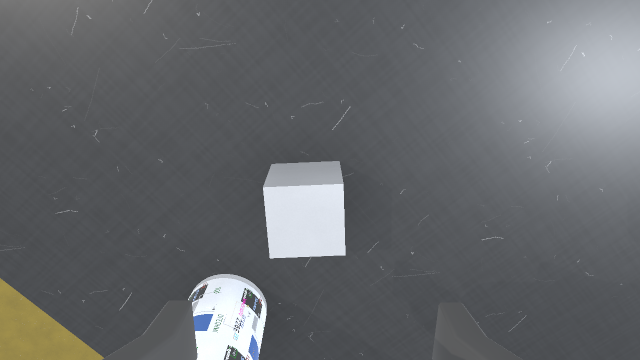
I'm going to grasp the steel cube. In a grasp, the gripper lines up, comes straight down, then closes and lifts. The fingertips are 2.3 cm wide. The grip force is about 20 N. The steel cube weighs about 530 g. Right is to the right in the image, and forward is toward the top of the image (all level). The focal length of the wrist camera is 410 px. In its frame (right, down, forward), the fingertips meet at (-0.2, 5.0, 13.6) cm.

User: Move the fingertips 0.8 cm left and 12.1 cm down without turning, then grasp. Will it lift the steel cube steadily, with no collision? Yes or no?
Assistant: Yes

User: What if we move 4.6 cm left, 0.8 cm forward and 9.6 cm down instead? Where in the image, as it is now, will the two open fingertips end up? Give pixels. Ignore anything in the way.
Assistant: (158, 200) and (304, 201)

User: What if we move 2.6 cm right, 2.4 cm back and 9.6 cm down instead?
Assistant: (291, 251) and (431, 253)

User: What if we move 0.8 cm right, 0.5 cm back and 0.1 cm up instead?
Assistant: (218, 345) and (456, 346)

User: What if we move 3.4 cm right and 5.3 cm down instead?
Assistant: (302, 251) and (477, 252)

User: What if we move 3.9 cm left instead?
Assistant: (76, 331) and (317, 332)
